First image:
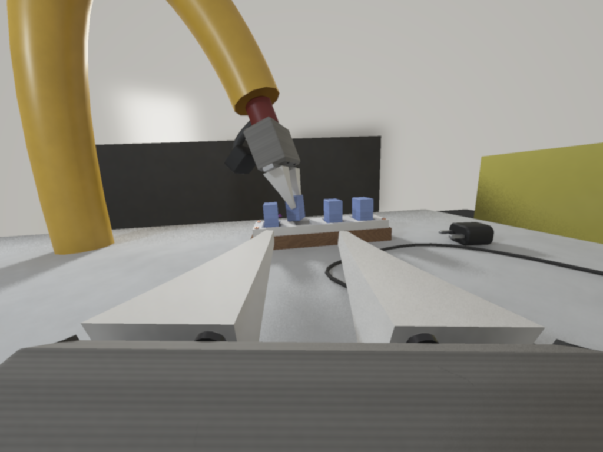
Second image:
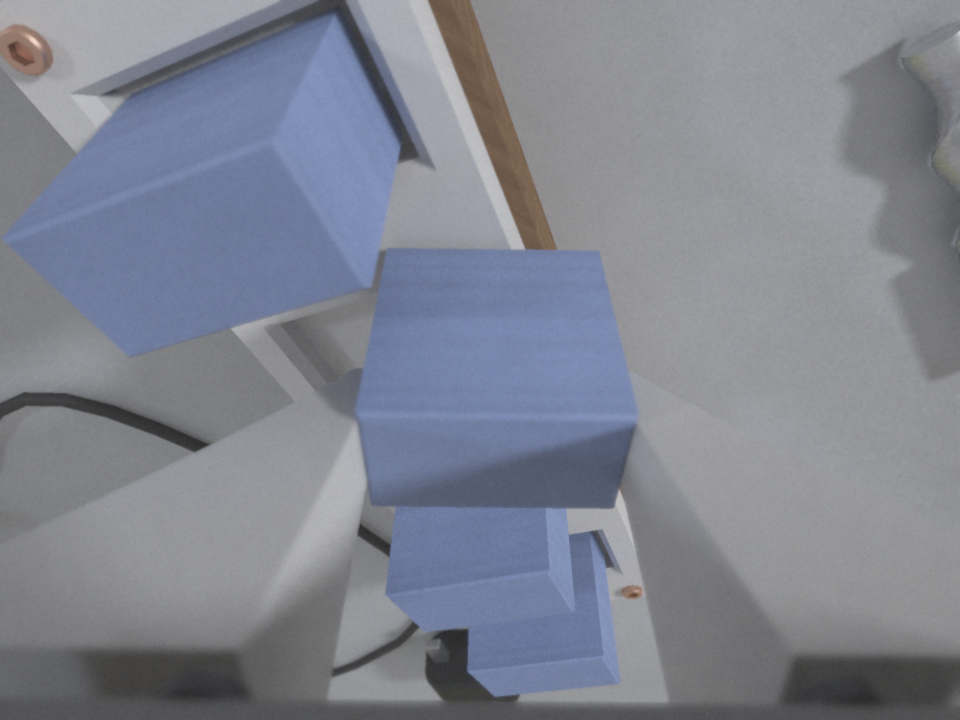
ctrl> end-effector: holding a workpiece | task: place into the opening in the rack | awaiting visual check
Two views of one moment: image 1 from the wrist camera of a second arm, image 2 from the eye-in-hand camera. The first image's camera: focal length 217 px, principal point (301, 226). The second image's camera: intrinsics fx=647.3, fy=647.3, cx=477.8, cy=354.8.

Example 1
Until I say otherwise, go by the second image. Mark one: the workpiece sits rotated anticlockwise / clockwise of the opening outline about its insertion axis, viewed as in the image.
clockwise

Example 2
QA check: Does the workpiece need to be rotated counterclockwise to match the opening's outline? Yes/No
Yes

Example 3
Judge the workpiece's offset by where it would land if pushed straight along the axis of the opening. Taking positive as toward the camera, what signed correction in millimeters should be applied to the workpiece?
-16.1 mm

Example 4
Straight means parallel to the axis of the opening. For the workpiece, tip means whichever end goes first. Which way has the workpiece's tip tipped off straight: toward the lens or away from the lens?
Away from the lens, by 3°.

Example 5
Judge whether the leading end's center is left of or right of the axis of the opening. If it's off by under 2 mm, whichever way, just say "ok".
Right

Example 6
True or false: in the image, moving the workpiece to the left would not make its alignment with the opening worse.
True

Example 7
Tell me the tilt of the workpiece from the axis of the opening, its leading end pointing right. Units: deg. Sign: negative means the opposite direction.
0

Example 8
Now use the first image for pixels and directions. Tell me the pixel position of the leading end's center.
(296, 219)

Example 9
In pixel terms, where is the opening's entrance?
(302, 222)

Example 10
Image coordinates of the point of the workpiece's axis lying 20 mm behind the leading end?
(295, 207)

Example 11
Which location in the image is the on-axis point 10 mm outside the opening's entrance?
(302, 215)

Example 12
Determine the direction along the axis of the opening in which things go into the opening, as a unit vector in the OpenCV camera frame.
[0.05, 0.98, 0.21]

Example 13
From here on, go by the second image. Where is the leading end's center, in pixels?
(491, 295)

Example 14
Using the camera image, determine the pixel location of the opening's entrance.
(399, 349)

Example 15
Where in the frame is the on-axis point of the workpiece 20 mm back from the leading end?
(493, 375)

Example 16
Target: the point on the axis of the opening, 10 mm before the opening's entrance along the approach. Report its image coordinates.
(393, 388)

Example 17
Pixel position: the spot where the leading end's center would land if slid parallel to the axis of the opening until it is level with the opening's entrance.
(491, 292)

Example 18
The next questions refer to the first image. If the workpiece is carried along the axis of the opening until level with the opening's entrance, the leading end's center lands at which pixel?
(296, 219)

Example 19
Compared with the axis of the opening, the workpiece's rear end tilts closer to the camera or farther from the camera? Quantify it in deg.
2 degrees farther

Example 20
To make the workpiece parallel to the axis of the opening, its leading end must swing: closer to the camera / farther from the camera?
Farther
